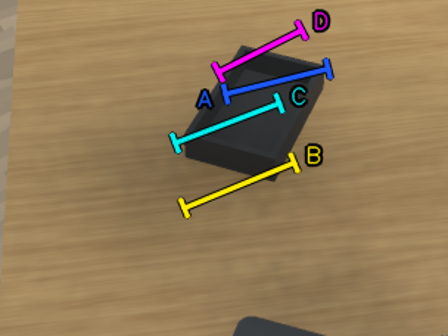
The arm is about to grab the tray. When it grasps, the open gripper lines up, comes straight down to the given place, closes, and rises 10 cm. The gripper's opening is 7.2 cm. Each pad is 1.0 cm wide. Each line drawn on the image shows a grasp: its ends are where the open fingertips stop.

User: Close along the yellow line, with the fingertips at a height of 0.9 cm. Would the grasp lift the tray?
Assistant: No
